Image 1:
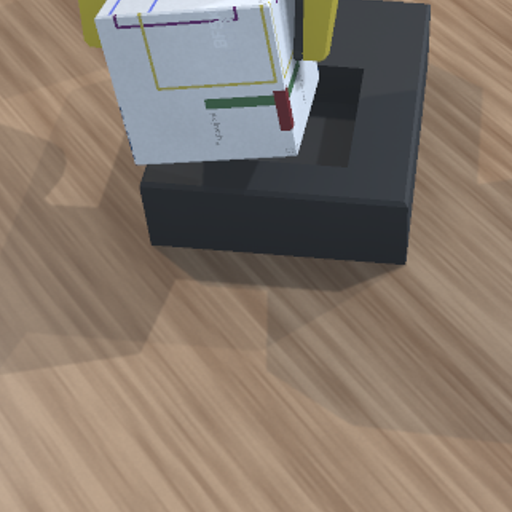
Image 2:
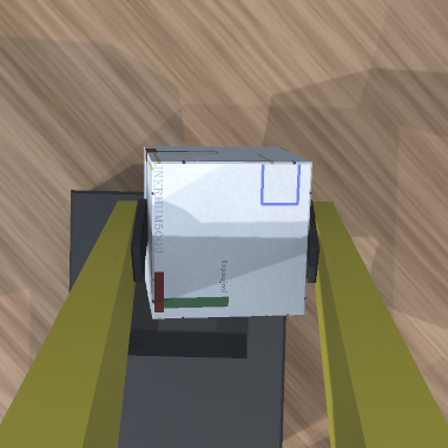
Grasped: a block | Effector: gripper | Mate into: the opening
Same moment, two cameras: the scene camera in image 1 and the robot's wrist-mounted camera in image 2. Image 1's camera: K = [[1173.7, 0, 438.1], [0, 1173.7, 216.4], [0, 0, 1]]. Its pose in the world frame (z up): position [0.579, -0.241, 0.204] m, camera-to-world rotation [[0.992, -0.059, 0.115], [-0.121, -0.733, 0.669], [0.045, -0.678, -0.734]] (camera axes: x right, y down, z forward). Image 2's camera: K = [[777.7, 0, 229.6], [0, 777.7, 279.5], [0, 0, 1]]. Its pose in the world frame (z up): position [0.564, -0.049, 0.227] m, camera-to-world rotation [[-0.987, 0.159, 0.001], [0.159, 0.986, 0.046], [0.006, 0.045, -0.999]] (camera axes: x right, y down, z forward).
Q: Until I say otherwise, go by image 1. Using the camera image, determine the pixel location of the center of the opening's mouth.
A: x=283, y=110

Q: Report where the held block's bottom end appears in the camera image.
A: x=232, y=120

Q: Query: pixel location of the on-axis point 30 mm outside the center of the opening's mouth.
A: x=275, y=4

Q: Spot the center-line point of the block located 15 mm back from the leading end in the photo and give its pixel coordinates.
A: x=217, y=55

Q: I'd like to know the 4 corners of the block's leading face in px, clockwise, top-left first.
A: x=175, y=88, x=317, y=79, x=295, y=156, x=138, y=165

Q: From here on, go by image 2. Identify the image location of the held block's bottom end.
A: x=211, y=213

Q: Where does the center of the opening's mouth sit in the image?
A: x=185, y=293

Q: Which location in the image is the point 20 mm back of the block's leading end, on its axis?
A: x=223, y=229

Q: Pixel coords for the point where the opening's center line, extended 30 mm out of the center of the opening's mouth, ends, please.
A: x=178, y=302

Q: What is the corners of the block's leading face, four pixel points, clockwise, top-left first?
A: x=145, y=147, x=277, y=148, x=272, y=275, x=146, y=277

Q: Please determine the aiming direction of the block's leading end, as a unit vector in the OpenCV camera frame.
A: [-0.15, -0.26, 0.95]

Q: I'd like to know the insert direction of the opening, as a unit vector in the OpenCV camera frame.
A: [-0.01, -0.05, 1.00]

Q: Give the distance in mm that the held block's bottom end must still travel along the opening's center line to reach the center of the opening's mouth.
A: 15 mm

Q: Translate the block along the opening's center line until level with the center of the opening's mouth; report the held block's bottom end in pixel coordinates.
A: x=212, y=215

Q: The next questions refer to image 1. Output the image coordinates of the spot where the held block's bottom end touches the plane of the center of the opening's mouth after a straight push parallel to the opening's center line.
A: x=238, y=171

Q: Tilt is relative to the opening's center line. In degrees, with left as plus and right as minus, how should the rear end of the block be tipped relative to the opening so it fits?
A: -5.8°

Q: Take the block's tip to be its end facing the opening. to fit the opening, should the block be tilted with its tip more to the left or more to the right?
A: left

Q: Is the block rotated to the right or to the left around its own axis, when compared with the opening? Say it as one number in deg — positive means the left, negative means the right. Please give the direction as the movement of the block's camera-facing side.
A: -1.3

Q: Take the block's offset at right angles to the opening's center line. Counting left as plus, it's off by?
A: 11 mm

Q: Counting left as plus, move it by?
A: -11 mm

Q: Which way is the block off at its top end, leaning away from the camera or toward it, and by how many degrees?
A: Away from the camera, 14.1°

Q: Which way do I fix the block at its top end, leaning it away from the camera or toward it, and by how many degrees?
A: Toward the camera, 14.1°

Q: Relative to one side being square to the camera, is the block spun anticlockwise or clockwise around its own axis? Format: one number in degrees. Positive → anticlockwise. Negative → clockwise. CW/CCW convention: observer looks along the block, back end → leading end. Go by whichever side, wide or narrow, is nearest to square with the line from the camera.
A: -17.1

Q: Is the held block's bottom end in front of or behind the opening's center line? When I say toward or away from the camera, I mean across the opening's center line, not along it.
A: In front

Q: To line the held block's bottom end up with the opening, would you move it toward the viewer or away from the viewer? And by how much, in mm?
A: Away, 19 mm

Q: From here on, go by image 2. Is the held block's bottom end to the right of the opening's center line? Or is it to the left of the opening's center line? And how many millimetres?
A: Right, 7 mm

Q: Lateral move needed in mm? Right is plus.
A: -7 mm
